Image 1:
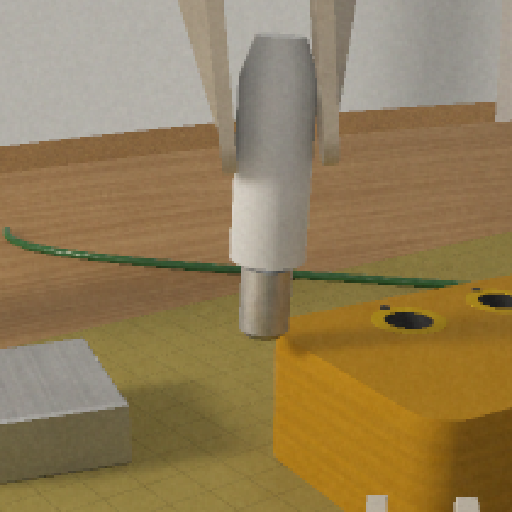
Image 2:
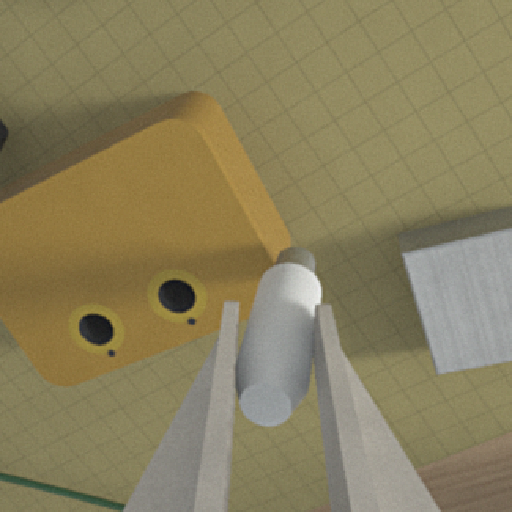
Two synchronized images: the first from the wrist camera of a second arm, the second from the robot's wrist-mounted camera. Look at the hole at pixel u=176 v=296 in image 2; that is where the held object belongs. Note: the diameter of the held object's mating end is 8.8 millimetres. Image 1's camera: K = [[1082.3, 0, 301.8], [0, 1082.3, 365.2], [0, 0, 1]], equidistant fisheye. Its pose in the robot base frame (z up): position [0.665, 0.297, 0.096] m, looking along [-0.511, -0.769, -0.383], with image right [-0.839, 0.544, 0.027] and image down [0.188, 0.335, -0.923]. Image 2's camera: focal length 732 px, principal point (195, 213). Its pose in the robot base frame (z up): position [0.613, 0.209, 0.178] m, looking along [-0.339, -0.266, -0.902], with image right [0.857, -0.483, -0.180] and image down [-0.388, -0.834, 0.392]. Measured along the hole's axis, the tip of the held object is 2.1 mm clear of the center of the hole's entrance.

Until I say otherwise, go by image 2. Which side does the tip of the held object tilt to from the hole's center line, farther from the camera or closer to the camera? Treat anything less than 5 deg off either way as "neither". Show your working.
Tip at (296, 261)
50 mm back along its center line: (267, 396)
If it were straight, that would be at (279, 397)
The difference has a component of 2.3 px farther from the camera
At about 4.92 px/mm, that's 2.3 / 4.92 = 0.5 mm
Its rear end leans asin(0.5 / 50) = 1° that way, so its tip points closer to the camera
Answer: neither

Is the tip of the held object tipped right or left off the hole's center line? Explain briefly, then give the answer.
Tip at (296, 261)
50 mm back along its center line: (267, 396)
If it were straight, that would be at (279, 397)
The difference has a component of 11.7 px left
At about 6.11 px/mm, that's 11.7 / 6.11 = 1.9 mm
Its rear end leans asin(1.9 / 50) = 2° that way, so its tip points right
Answer: Right

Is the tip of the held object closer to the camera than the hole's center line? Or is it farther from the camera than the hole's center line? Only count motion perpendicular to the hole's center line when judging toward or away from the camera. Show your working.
Image 2: tip at (296, 261), hole at (176, 296)
Image 1: tip at (263, 334), hole at (408, 320)
Let g be the gap along the axis, d the offset away from image 2's camera, and s the offset to the right in image 2
s ≈ 24.7 mm
In image 2 it looks -17.6 mm out along the axis: 0.53 g + 0.84 d - 0.11 s = -17.6
In image 1 it looks -4.2 mm out along the axis: 0.94 g + 0.34 d + 0.01 s = -4.2
Solving: g = 2.2 mm, d = -19.1 mm
Answer: Closer

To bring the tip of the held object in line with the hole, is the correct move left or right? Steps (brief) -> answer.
Tip at (296, 261), hole at (176, 296)
Gap along the axis ≈ 2.1 mm
Pushed straight in, it lands at (296, 257)
Its miss has a component of 104.8 px right
Scale that way ≈ 4.25 px/mm
Offset = 104.8 / 4.25 = 24.7 mm
Answer: Left
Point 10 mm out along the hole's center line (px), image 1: (412, 270)
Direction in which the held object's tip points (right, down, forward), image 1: [-0.07, 0.92, 0.38]
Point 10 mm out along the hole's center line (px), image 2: (168, 317)
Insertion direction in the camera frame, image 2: [0.18, -0.39, 0.90]
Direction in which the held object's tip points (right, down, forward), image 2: [0.22, -0.39, 0.89]
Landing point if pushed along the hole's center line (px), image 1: (263, 345)
